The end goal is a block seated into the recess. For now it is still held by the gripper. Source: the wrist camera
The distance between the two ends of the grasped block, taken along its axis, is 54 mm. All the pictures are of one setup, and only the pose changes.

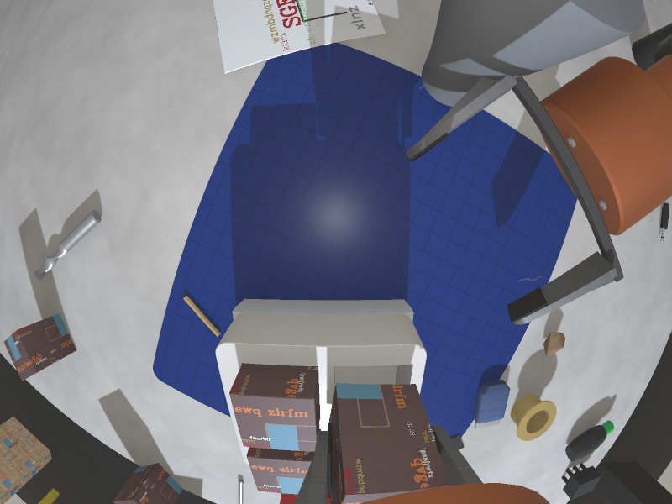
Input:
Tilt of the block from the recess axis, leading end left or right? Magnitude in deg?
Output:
Left, 2°

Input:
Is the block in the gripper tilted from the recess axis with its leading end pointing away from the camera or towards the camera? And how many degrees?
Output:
Towards, 6°

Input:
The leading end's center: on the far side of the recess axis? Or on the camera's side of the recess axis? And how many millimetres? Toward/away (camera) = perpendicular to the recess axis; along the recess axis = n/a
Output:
Far side, 0.9 mm

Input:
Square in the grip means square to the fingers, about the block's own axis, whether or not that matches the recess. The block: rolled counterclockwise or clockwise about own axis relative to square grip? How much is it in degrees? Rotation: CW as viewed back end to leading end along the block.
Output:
Clockwise, 7°
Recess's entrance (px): (372, 394)
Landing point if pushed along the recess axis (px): (367, 396)
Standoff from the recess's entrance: 9.6 mm

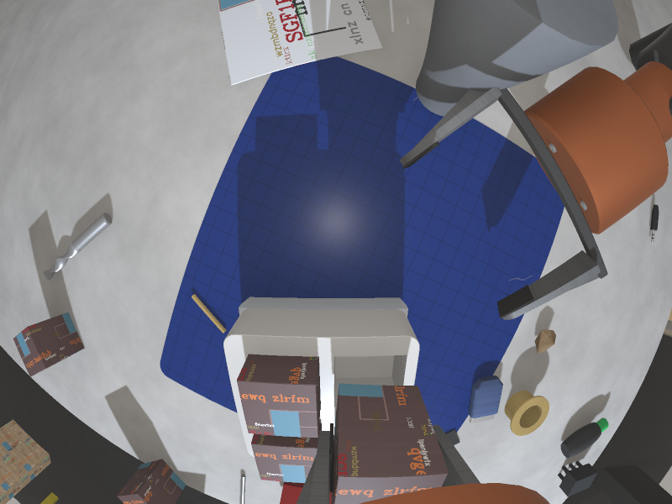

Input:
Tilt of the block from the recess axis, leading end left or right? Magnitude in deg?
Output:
0°

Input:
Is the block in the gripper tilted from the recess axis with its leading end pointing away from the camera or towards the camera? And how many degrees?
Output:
Away, 3°

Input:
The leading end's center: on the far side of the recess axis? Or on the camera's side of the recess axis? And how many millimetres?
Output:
Far side, 2.4 mm

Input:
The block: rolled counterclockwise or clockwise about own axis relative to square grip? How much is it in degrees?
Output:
Clockwise, 4°
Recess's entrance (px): (369, 384)
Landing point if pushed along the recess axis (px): (369, 387)
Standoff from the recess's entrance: 21.2 mm

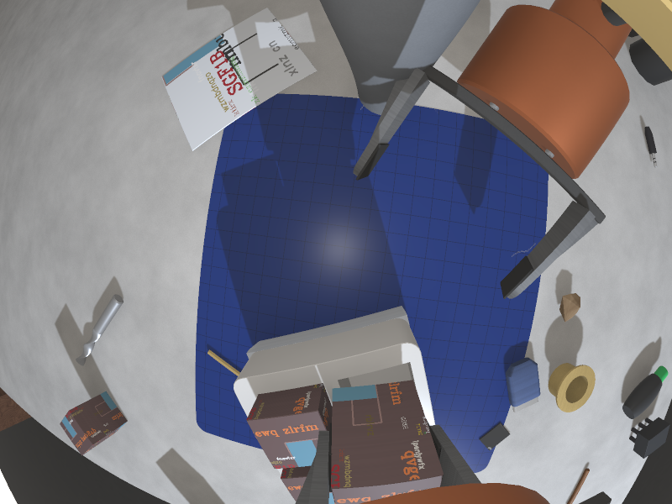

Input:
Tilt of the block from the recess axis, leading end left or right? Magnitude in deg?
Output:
Left, 2°

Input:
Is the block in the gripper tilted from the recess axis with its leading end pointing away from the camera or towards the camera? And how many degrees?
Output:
Towards, 7°

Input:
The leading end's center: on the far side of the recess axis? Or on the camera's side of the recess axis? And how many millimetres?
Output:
Camera's side, 2.9 mm

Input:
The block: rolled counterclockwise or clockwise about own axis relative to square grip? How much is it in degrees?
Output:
Counterclockwise, 6°
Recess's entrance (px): (381, 399)
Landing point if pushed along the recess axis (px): (372, 396)
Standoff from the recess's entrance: 13.3 mm

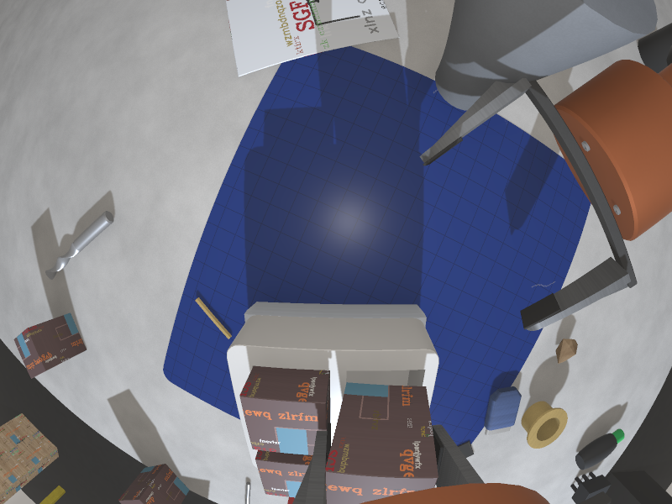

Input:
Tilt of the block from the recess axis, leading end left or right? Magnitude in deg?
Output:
Right, 6°

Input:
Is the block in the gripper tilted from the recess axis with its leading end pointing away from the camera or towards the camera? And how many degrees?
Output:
Away, 4°

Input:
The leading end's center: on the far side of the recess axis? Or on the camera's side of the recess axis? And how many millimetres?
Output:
Far side, 3.4 mm

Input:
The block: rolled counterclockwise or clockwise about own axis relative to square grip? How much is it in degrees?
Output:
0°
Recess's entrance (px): (383, 399)
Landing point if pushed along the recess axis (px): (382, 404)
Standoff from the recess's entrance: 6.9 mm

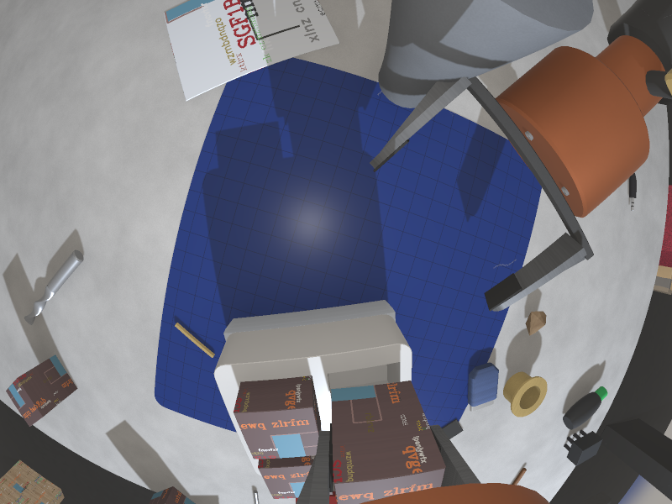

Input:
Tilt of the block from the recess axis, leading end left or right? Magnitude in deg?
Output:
Right, 3°

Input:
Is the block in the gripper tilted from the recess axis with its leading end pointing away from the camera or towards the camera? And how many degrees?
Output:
Away, 4°

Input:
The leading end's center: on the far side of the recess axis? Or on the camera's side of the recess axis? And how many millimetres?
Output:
Camera's side, 2.5 mm

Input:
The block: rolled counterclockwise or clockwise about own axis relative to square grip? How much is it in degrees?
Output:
Counterclockwise, 5°
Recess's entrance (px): (366, 394)
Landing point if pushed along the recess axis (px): (365, 391)
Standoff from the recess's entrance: 17.5 mm

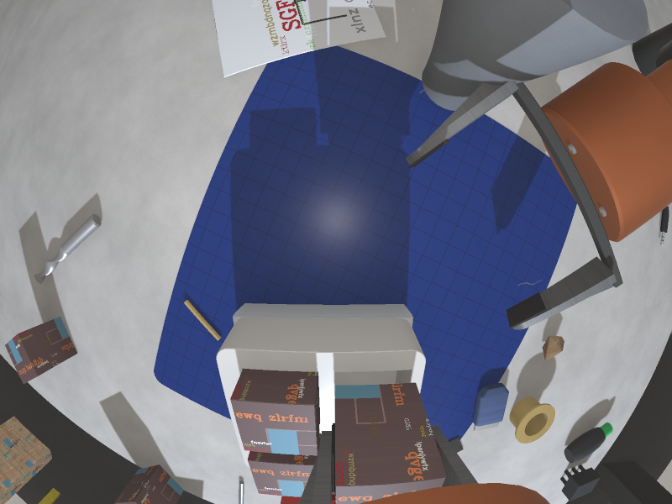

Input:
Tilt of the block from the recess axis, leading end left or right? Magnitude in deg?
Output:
0°

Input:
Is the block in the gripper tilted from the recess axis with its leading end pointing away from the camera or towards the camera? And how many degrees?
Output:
0°

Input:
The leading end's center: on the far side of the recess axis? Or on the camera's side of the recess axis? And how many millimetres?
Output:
0.0 mm

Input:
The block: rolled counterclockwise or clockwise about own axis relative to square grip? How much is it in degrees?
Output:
0°
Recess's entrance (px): (371, 399)
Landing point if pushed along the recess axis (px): (371, 399)
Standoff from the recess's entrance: 9.3 mm
